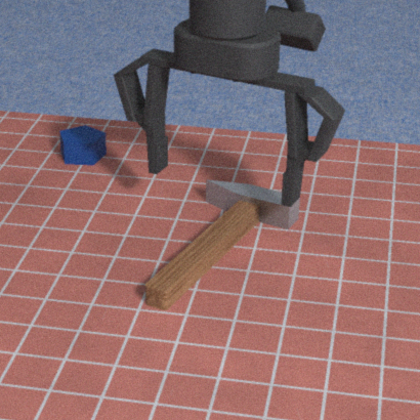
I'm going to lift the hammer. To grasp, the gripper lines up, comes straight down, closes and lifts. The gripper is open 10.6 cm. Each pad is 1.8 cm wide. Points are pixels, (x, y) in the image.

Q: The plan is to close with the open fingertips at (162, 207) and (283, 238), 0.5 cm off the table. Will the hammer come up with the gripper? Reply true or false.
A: true
